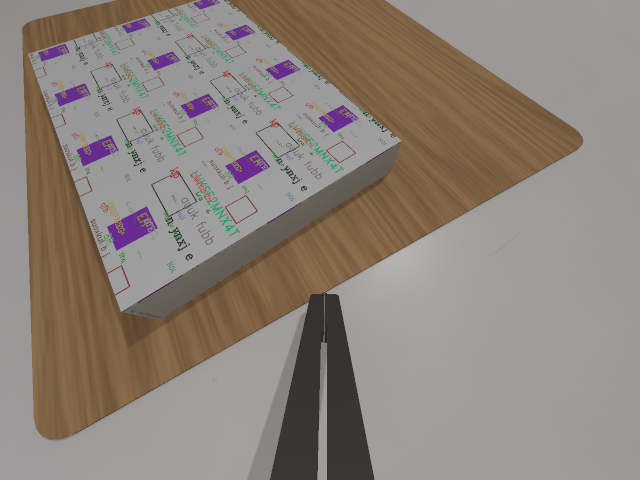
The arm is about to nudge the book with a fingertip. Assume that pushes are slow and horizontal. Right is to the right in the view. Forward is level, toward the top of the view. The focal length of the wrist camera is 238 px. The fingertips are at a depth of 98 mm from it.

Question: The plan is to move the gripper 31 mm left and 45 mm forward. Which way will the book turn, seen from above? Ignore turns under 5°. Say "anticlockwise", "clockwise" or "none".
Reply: none

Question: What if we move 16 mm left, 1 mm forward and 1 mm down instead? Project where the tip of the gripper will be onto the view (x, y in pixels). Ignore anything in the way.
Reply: [287, 296]
